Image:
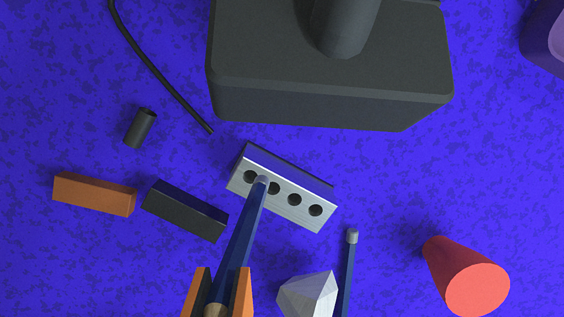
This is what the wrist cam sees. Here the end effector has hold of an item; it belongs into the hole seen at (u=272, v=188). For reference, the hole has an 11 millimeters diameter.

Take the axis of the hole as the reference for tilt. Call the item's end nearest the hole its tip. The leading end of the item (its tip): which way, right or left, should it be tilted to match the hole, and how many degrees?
Left, 4°
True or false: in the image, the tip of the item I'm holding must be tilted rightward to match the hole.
False
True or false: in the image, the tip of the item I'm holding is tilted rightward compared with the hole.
True
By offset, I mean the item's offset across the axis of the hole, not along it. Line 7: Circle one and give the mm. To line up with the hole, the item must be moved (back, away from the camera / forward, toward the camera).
Back, away from the camera, 15 mm
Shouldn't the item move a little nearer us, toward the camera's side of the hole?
No
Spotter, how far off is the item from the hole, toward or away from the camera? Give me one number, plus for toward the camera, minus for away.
+15 mm
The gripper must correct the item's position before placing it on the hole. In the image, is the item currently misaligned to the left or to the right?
To the left
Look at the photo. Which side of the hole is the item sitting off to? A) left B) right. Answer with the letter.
A
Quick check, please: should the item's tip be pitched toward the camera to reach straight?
Yes
